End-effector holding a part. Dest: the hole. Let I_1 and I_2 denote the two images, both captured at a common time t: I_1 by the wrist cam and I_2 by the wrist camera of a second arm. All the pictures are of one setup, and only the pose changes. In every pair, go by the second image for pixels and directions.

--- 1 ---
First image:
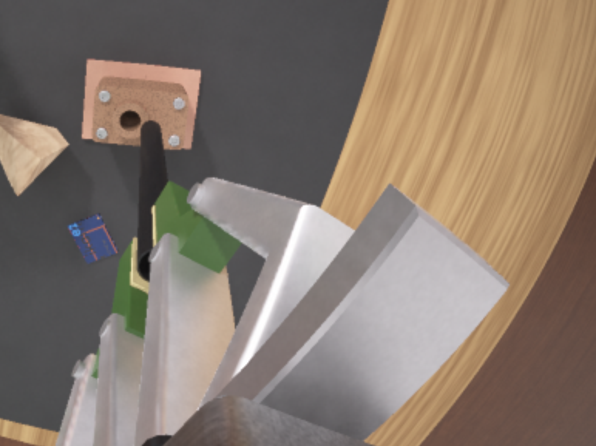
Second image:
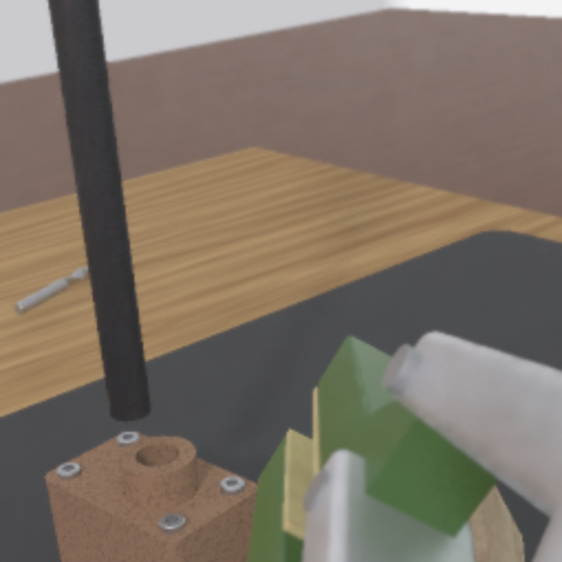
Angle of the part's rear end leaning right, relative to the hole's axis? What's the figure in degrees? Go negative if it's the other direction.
0
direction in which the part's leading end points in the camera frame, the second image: [0.08, 0.88, 0.46]

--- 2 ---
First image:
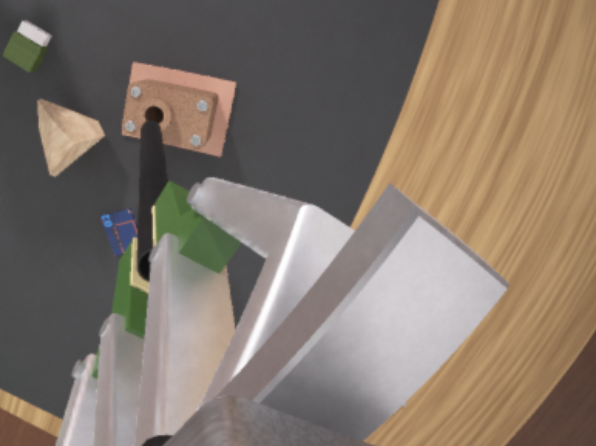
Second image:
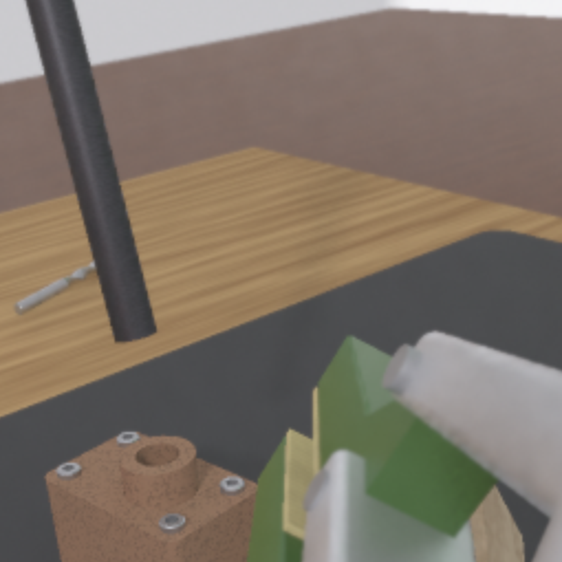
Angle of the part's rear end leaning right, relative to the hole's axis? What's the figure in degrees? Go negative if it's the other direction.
-7
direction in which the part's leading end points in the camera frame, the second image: [0.23, 0.94, 0.25]

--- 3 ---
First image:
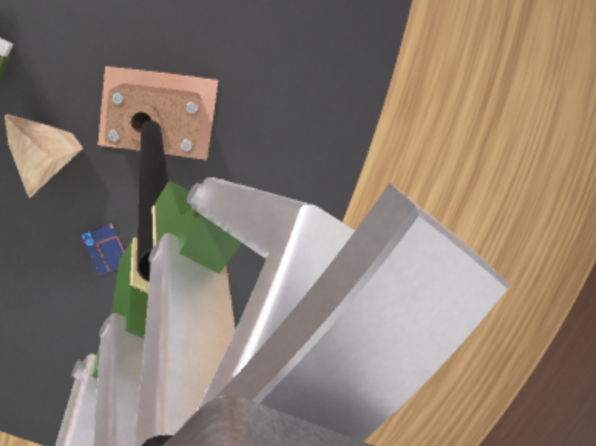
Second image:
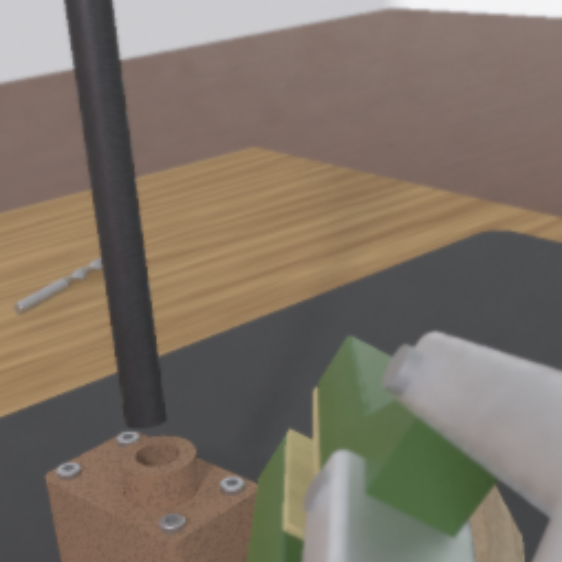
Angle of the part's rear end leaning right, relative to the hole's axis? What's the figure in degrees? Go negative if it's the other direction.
0
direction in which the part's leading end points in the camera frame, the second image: [0.10, 0.93, 0.34]

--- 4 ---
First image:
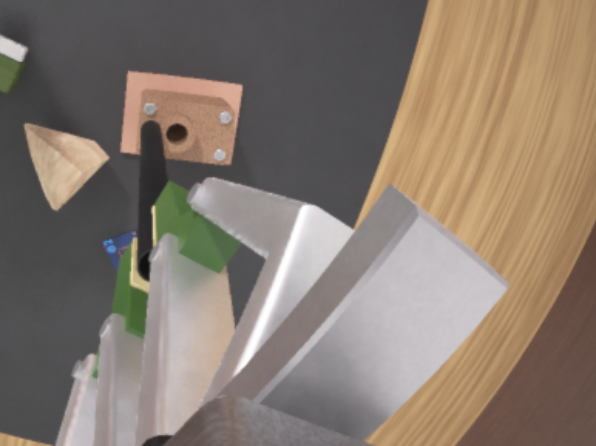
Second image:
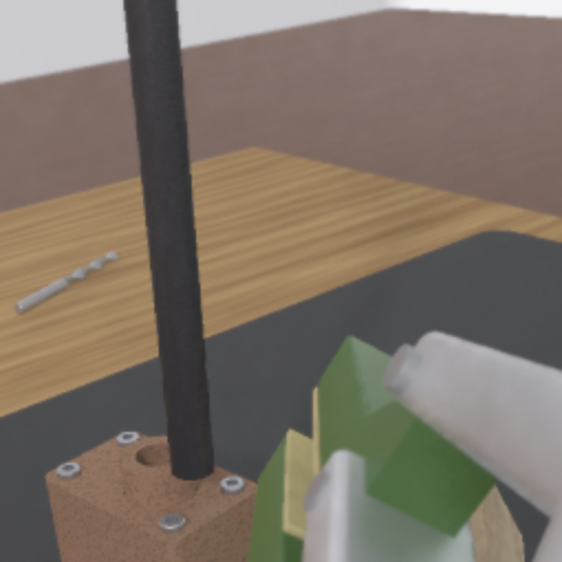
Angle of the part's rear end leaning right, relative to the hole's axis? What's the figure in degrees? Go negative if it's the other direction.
1
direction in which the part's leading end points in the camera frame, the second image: [0.07, 0.90, 0.43]

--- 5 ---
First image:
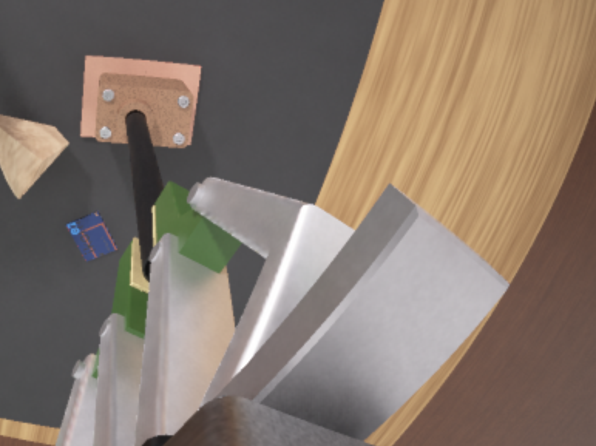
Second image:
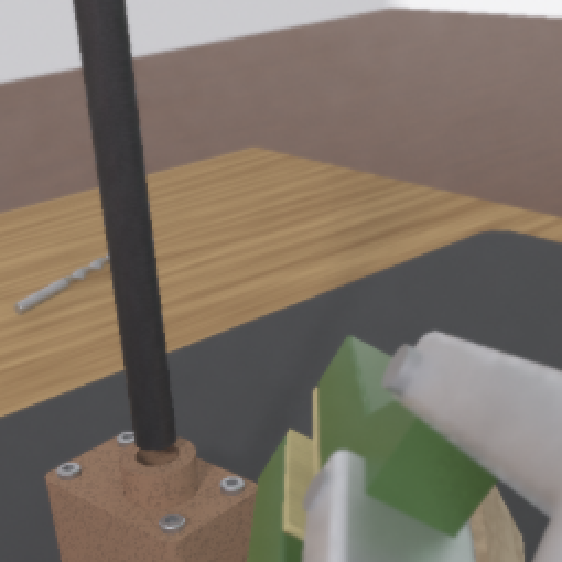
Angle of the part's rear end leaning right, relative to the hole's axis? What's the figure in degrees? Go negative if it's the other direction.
0
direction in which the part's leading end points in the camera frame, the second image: [0.08, 0.88, 0.46]
